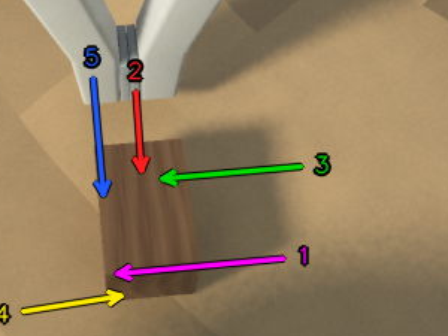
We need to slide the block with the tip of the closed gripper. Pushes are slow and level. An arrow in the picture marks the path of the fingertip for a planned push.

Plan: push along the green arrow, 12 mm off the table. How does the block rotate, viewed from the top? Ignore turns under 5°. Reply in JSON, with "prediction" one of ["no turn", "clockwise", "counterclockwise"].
{"prediction": "counterclockwise"}
